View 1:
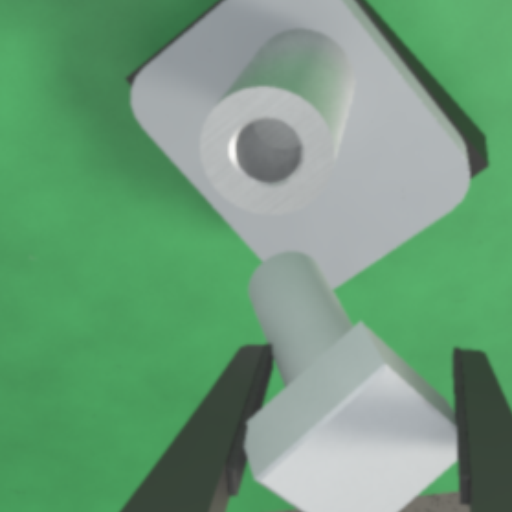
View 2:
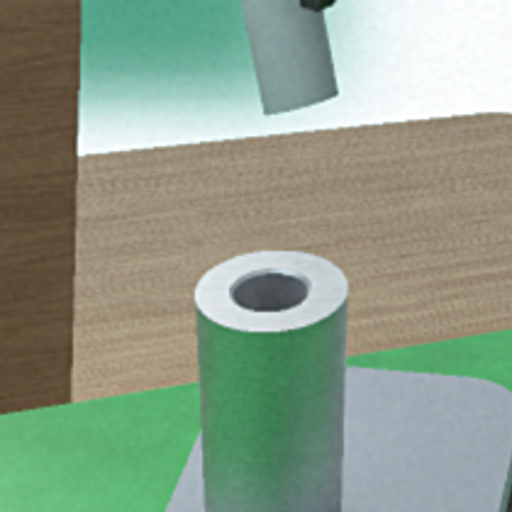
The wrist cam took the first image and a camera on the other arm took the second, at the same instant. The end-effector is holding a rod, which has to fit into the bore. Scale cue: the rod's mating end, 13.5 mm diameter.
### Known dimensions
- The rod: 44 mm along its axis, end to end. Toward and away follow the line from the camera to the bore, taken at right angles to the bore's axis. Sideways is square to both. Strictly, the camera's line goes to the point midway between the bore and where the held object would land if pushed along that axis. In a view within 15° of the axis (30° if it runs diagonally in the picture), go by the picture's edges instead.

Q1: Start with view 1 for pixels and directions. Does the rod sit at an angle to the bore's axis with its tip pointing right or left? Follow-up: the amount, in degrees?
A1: left, 23°
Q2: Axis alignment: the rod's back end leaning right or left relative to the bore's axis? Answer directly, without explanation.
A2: right
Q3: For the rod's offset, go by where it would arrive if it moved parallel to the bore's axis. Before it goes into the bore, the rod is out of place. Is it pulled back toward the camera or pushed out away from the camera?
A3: Pushed out
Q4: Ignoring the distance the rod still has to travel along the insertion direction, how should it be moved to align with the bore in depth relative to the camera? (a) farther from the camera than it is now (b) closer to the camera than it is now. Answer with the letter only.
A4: b
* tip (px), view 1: [286, 284]
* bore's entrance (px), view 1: [266, 152]
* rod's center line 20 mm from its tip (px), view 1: [318, 352]
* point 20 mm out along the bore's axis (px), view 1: [248, 190]
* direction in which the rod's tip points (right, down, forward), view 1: [-0.33, -0.40, 0.86]
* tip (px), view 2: [301, 104]
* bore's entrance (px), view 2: [270, 289]
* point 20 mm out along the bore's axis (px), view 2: [269, 195]
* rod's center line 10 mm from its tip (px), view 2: [290, 49]
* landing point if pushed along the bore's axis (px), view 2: [300, 246]
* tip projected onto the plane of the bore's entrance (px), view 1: [307, 214]
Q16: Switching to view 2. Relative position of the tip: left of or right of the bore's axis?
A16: right
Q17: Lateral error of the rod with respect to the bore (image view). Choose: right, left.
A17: Right
